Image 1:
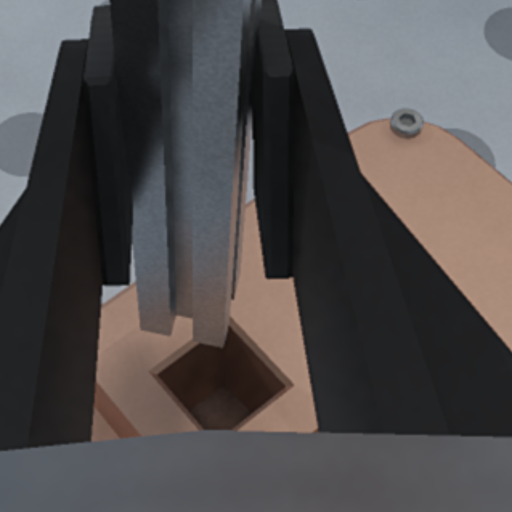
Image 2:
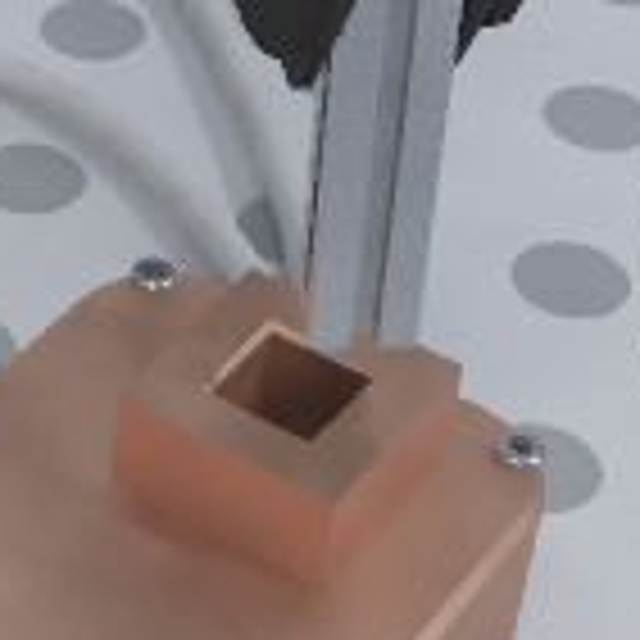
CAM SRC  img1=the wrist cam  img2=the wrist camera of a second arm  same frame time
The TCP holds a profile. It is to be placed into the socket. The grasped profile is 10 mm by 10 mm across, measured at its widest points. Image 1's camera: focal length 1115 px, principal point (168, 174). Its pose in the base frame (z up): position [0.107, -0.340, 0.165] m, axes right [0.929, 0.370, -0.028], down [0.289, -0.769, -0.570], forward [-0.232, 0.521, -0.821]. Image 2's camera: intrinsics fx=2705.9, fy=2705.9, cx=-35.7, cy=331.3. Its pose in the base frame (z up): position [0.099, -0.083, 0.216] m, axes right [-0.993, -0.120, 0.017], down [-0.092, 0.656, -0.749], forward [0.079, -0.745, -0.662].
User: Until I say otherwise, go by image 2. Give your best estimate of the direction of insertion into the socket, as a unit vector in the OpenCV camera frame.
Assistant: [-0.02, 0.75, 0.66]
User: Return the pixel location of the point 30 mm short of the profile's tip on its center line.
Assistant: (386, 50)
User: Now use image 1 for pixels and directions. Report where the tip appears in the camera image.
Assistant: (191, 301)
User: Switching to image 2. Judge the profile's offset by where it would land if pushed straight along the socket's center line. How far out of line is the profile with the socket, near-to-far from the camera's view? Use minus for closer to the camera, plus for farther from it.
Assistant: -2.6 mm
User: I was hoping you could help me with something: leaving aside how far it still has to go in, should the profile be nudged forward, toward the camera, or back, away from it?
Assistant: back
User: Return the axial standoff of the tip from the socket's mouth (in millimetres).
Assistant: 11.8 mm
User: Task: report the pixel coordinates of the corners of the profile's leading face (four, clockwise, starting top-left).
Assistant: (297, 282), (400, 281), (416, 347), (310, 348)
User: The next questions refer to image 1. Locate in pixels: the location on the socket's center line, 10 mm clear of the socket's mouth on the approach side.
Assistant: (222, 342)
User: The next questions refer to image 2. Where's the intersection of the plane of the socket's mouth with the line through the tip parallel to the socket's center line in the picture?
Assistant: (342, 405)
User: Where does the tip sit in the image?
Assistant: (355, 314)
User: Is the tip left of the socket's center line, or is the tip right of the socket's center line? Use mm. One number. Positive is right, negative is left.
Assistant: 5.3
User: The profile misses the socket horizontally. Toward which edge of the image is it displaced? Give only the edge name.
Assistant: right
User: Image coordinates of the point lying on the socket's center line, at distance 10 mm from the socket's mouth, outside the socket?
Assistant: (301, 304)
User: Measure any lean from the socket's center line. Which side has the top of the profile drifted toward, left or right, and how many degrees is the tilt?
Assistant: Left, 2°
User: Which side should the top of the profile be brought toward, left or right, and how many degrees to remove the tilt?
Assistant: Right, 2°
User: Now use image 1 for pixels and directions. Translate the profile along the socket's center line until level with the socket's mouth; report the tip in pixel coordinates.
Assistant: (192, 345)
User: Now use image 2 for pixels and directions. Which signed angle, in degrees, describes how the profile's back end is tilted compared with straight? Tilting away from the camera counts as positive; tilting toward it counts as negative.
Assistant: +2°
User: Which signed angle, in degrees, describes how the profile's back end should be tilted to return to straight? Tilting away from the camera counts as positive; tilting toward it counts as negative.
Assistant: -2°
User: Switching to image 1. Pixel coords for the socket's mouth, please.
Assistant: (221, 378)
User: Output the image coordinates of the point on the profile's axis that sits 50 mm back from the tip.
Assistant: (190, 31)
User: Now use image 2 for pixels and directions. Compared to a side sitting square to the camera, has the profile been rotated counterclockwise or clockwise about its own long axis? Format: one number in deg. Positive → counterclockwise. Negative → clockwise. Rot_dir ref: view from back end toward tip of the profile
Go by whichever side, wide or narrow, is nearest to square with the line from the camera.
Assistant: 12
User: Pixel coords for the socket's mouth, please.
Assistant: (291, 380)
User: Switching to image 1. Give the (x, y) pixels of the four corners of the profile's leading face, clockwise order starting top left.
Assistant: (160, 257), (240, 273), (223, 347), (140, 330)
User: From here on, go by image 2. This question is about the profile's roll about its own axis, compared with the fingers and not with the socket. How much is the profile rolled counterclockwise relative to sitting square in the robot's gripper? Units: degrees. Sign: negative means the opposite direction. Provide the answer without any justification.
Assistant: -15
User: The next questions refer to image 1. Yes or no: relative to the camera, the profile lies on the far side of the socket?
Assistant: Yes
